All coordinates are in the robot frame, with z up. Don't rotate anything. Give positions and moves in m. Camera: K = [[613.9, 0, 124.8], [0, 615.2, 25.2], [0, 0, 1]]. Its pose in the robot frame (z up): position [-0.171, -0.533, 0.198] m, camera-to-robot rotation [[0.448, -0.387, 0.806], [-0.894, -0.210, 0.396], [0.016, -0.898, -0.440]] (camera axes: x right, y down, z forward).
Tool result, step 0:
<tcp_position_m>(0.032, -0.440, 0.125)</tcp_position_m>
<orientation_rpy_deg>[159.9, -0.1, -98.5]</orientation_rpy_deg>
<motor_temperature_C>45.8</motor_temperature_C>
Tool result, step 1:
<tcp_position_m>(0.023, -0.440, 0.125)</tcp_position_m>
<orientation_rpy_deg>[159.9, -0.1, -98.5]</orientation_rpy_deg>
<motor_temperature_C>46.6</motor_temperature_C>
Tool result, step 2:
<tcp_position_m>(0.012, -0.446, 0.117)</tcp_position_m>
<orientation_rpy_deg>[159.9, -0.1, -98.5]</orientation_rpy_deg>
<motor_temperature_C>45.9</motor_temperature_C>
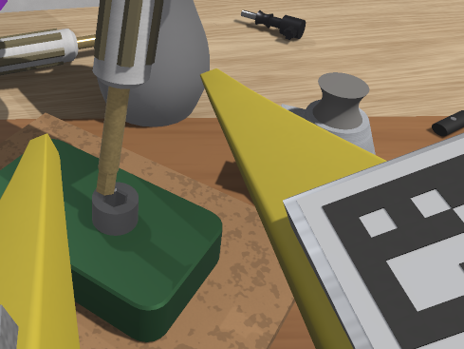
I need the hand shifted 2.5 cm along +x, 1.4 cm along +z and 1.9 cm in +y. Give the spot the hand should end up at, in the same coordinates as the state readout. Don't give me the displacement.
(0.037, -0.427, 0.131)
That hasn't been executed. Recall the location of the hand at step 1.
(0.023, -0.440, 0.125)
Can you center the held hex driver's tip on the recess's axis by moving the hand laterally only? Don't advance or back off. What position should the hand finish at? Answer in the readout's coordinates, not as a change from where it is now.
(0.011, -0.451, 0.117)
